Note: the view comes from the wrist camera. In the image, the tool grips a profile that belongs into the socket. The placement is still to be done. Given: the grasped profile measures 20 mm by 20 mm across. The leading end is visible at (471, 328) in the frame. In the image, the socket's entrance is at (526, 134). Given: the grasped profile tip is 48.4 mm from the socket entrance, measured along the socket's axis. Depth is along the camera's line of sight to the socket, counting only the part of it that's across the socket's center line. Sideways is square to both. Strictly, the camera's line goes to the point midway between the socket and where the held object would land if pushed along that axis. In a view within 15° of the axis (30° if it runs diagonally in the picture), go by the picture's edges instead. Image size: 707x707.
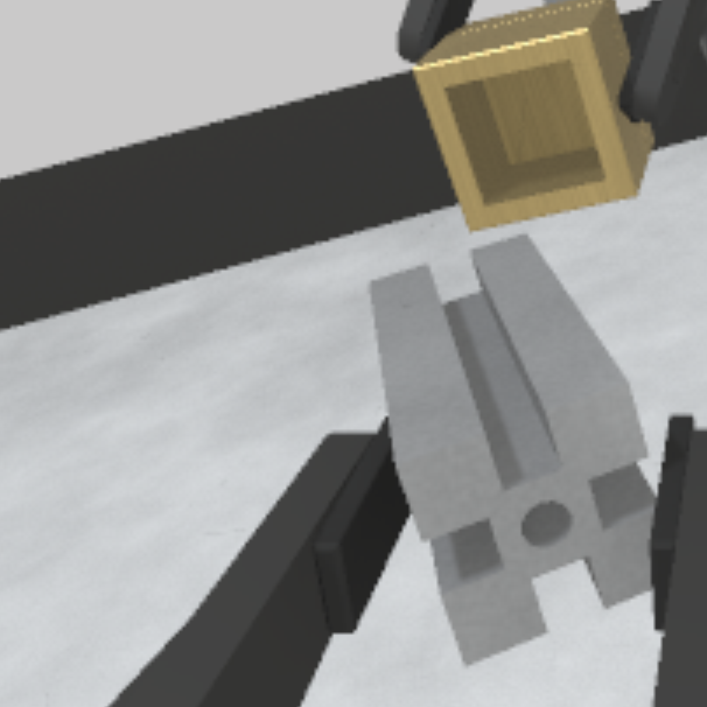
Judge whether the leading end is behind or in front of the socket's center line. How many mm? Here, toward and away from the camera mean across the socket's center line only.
7.4 mm behind
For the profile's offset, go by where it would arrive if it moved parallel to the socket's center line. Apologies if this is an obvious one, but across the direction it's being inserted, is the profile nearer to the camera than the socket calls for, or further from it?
further
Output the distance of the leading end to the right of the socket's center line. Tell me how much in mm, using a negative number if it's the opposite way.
6.6
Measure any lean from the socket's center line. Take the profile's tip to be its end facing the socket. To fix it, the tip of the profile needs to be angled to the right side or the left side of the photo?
It needs to be angled to the right side.
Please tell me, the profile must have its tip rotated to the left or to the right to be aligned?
To the right.
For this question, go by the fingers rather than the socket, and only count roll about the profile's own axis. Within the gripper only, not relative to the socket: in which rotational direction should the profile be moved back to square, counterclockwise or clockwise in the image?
Clockwise
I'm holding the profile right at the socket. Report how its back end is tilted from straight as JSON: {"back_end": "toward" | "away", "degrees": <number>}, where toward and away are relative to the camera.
{"back_end": "toward", "degrees": 19}
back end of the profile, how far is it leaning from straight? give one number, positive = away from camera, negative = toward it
-19°
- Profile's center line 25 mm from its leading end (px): (498, 400)
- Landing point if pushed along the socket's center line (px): (542, 190)
